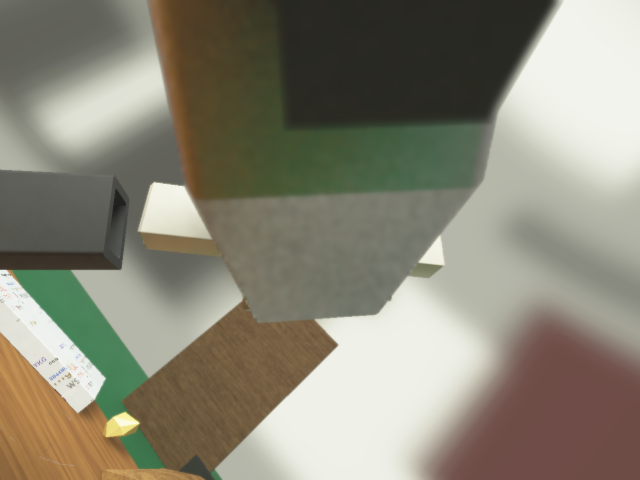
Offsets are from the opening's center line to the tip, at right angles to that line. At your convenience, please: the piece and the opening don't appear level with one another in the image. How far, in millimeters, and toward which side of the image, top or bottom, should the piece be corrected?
Toward the bottom, 2.7 mm

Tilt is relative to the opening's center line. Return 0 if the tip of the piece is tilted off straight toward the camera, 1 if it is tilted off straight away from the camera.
1

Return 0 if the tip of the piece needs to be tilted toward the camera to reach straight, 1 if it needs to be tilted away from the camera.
0

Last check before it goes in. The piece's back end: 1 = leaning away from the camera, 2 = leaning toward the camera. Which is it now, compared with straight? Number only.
2

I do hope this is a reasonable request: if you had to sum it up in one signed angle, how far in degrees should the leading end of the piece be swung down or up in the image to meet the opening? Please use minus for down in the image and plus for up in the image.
-5.4°

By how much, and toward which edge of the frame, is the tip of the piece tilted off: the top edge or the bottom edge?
5.4° toward the top edge

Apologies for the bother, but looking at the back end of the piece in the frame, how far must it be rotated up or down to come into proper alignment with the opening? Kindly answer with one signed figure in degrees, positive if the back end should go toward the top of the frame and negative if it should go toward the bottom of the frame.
+5.4°

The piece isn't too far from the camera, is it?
Yes, it is.

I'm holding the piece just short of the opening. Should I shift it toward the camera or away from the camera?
I should shift it toward the camera.

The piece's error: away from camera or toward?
Away from the camera.
